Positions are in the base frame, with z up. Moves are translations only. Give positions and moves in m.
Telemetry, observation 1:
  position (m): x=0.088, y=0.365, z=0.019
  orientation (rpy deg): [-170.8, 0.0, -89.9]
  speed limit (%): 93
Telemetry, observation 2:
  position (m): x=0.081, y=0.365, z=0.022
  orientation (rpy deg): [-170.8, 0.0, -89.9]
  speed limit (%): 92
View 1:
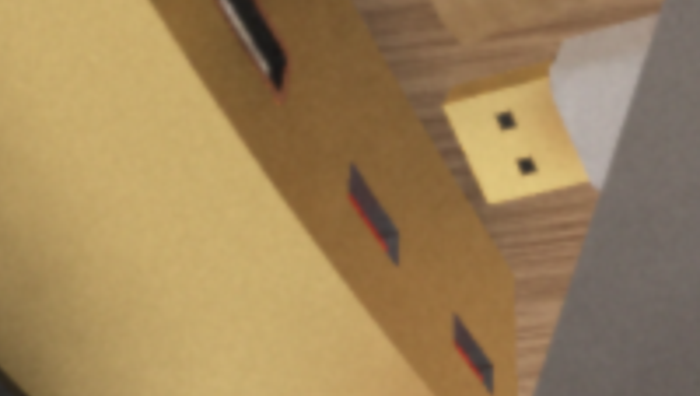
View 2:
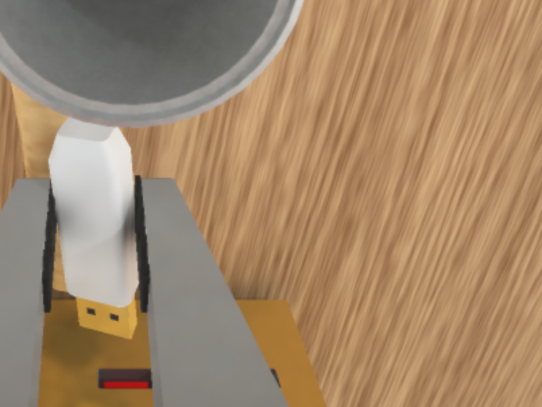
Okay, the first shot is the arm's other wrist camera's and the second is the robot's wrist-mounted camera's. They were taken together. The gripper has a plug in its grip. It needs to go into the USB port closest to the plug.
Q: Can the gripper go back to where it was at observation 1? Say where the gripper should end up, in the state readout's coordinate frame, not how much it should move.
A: x=0.088, y=0.365, z=0.019
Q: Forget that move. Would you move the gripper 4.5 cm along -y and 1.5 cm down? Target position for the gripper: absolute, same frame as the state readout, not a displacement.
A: x=0.081, y=0.320, z=0.007
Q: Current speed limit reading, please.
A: 92%
